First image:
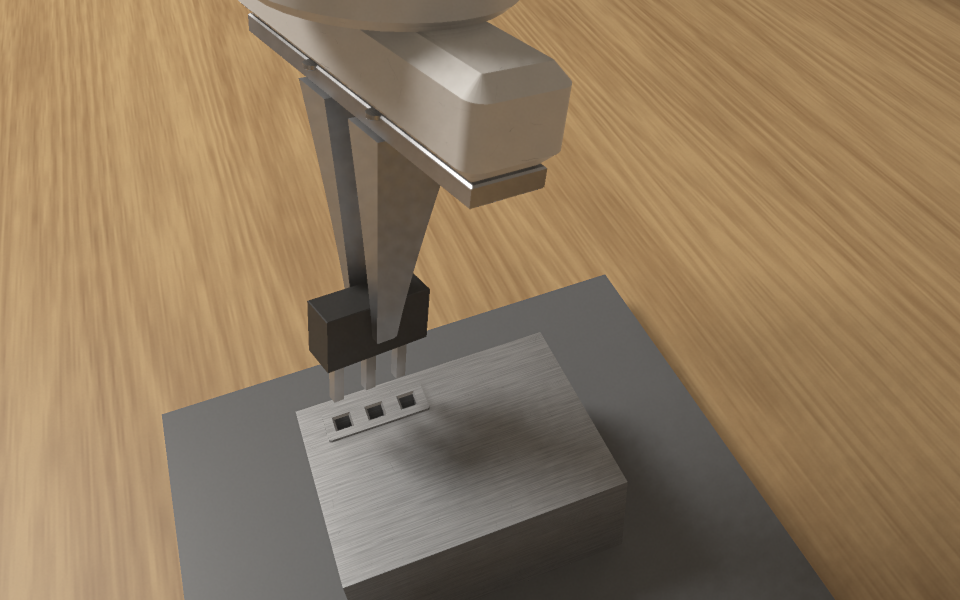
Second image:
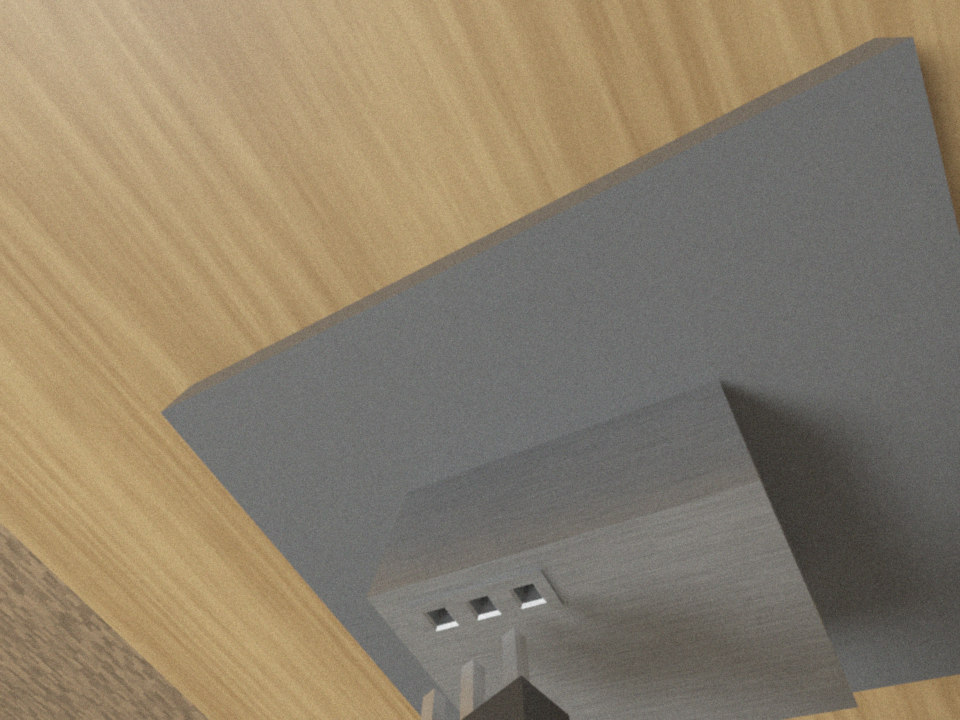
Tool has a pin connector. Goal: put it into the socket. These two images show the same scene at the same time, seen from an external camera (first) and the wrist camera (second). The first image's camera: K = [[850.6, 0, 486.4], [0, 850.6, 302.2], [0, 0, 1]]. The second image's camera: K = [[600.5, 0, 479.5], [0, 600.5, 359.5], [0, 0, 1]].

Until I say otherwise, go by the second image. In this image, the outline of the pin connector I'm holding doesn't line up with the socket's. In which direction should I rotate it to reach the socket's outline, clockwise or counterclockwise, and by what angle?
Clockwise, 16°.
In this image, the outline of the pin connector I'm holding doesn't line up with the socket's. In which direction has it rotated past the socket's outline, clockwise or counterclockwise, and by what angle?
Counterclockwise, 16°.
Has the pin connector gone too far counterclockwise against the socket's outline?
Yes
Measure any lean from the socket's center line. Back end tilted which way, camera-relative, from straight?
Toward the camera.
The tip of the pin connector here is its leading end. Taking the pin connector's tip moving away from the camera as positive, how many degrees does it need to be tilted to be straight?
-11°
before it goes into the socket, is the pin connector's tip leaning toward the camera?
no
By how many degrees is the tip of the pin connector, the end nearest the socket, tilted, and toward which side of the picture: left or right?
7° to the left
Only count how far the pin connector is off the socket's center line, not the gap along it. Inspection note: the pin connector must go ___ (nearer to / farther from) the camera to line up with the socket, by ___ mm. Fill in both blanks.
Nearer to, 1 mm
